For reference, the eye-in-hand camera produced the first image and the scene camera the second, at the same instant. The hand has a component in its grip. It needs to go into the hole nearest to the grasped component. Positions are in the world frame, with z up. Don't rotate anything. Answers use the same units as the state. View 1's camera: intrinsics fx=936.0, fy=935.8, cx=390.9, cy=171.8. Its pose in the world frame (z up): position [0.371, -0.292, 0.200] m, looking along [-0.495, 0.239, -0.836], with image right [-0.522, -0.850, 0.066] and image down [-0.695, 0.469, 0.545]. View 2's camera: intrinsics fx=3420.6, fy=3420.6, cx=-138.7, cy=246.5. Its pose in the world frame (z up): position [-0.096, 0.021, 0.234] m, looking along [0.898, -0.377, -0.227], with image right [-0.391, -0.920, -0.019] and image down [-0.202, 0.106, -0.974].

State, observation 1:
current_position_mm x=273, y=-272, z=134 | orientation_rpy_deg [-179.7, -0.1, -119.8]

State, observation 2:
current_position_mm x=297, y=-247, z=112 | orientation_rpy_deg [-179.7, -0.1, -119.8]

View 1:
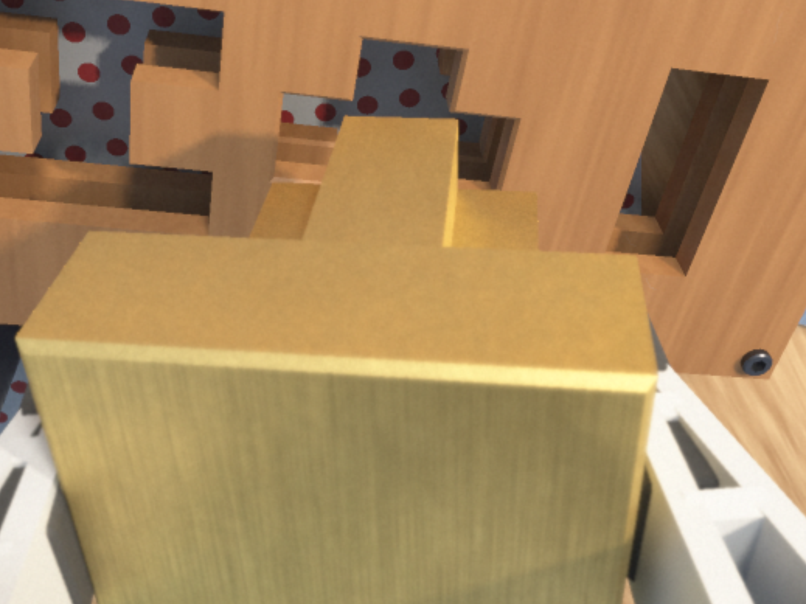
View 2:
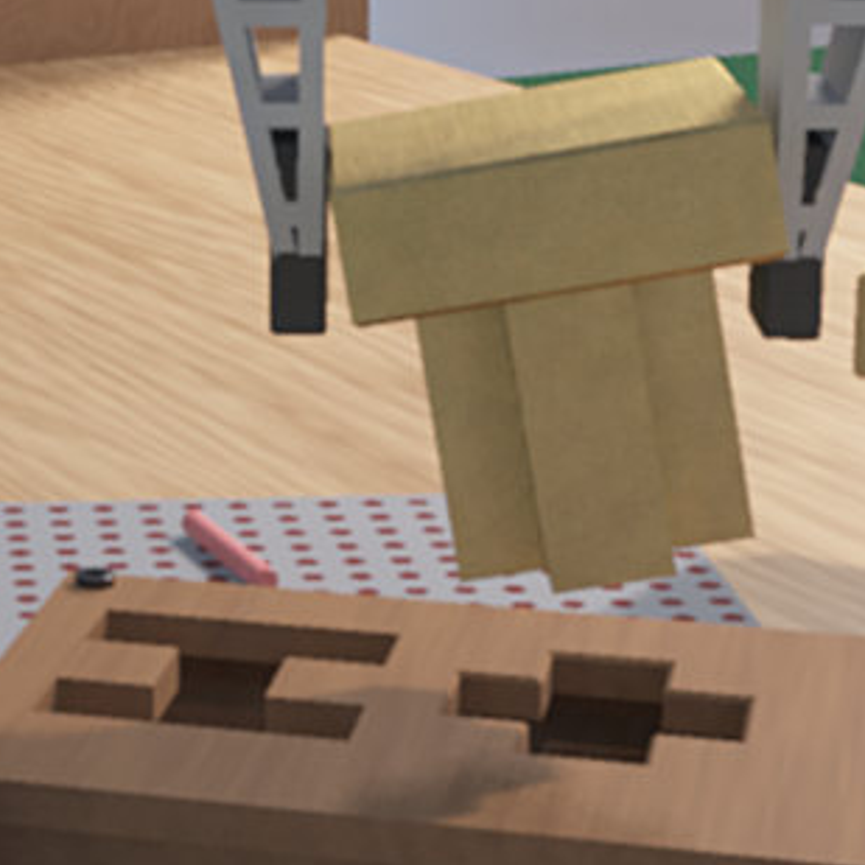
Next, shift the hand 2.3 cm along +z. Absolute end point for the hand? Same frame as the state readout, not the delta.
x=297, y=-247, z=135
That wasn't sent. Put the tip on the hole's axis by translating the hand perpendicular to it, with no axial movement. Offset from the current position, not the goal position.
x=0, y=0, z=0
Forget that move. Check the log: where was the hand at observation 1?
x=273, y=-272, z=134
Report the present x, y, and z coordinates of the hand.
x=297, y=-247, z=112
